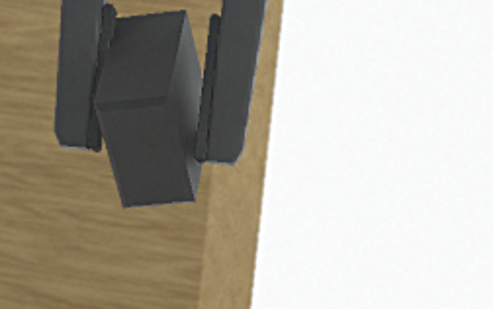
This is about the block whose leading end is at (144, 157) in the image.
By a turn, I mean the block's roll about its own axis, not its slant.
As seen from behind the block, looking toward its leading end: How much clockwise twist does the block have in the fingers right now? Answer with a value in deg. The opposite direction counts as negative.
+14
